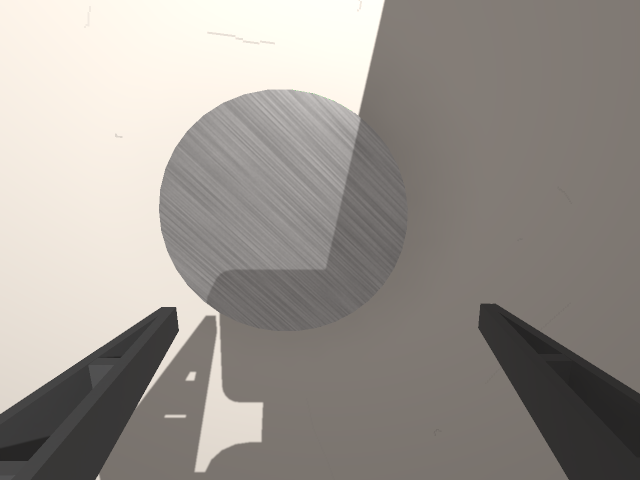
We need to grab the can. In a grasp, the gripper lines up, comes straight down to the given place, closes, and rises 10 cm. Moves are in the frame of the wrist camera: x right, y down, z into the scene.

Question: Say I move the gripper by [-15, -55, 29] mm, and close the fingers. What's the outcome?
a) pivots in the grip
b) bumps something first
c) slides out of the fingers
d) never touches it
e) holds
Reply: c

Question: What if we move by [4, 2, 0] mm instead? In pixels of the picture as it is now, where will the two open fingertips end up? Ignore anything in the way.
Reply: [193, 325] and [495, 322]

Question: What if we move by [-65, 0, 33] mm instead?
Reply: [15, 302] and [251, 299]

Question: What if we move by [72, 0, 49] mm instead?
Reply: [411, 296] and [628, 294]

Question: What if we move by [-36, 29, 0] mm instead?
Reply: [42, 428] and [342, 426]

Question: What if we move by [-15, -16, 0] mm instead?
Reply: [119, 257] and [421, 253]

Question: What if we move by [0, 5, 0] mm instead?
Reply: [177, 337] and [479, 334]

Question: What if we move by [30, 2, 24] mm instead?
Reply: [294, 312] and [547, 309]

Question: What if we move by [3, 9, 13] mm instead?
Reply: [200, 342] and [472, 339]
